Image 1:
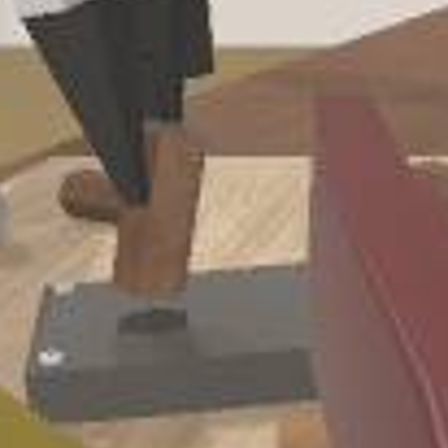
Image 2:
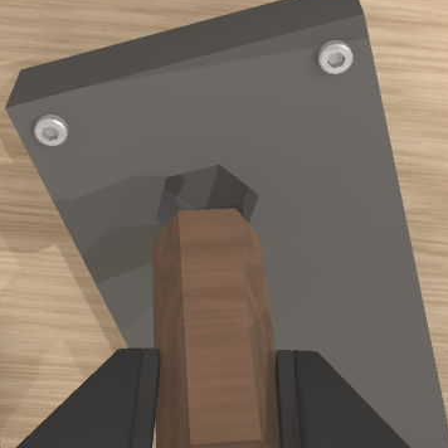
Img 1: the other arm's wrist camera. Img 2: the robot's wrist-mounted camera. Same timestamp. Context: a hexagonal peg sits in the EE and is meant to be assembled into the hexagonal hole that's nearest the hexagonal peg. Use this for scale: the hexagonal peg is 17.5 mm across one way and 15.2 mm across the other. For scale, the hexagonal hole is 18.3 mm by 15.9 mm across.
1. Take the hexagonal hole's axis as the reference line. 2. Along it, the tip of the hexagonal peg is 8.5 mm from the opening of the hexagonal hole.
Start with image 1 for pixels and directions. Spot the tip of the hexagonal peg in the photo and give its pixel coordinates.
(148, 286)
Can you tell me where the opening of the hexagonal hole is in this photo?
(153, 321)
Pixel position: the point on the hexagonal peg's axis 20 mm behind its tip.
(160, 201)
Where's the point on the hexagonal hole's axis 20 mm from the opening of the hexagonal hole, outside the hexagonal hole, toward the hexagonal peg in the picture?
(144, 237)
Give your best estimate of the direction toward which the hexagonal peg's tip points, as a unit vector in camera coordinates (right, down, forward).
[-0.16, 0.97, 0.20]
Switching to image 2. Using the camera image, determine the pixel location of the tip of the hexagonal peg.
(206, 239)
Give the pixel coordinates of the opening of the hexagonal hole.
(206, 207)
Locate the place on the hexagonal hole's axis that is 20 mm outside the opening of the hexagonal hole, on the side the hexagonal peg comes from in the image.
(206, 290)
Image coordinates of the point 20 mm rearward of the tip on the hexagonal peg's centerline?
(215, 351)
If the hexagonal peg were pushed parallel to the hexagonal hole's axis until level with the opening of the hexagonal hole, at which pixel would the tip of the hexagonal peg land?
(206, 206)
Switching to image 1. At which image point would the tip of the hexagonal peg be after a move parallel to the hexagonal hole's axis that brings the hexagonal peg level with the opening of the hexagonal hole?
(152, 321)
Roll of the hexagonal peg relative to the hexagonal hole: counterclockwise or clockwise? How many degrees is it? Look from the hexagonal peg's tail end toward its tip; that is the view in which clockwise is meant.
17.1° clockwise
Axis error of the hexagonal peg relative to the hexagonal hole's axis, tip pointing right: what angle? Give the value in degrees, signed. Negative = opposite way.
-13.4
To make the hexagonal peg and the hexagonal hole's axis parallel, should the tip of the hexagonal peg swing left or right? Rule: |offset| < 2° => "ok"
right
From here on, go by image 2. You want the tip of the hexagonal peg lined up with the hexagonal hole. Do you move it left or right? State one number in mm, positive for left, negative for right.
-0.1
